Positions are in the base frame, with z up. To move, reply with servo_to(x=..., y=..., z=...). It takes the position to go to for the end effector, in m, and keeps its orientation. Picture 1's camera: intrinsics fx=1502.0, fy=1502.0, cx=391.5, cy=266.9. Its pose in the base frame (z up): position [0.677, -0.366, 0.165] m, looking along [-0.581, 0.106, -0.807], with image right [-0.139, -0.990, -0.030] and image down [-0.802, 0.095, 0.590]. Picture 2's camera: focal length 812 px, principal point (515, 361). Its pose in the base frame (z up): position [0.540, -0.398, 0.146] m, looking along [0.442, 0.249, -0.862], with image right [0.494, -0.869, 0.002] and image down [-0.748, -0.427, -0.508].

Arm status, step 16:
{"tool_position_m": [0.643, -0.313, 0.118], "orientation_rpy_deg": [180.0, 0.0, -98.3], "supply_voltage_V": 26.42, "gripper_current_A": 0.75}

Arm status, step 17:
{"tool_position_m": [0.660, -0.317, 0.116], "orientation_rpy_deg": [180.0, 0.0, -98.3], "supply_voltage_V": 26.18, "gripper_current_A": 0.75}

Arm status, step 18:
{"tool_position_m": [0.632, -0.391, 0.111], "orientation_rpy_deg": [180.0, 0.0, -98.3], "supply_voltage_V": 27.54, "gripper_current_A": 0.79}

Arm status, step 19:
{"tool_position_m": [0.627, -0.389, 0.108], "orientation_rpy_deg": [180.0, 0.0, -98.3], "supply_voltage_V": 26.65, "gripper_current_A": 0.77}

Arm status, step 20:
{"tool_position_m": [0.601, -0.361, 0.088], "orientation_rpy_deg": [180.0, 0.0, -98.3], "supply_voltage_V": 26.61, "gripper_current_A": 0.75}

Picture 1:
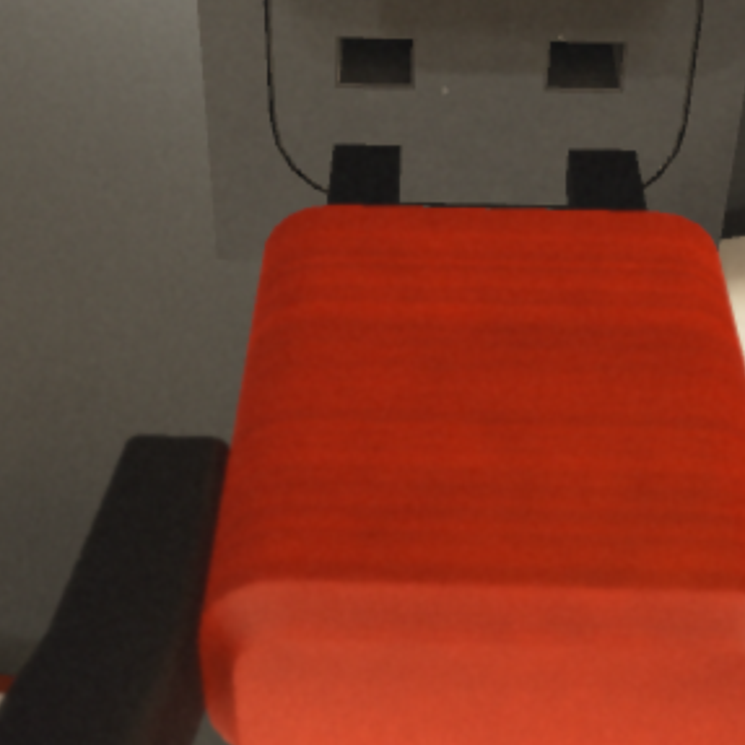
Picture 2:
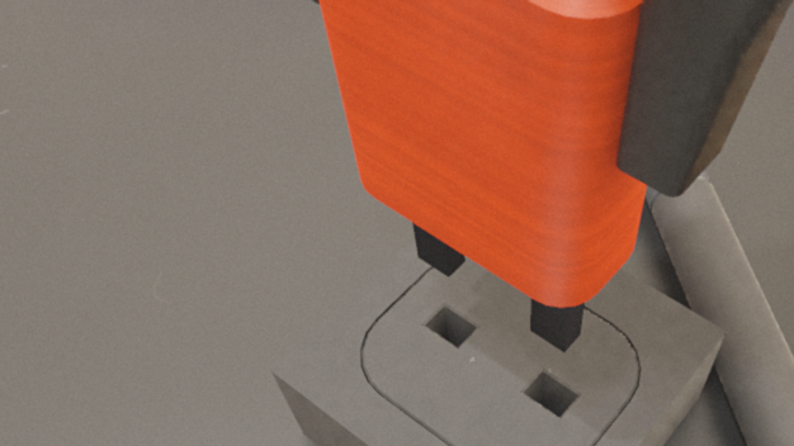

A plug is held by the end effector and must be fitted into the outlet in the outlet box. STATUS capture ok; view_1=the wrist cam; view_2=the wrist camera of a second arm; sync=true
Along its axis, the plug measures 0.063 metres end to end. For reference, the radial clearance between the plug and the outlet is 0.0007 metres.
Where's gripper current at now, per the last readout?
0.75 A
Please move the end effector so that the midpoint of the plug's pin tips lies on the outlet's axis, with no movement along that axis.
servo_to(x=0.601, y=-0.361, z=0.088)
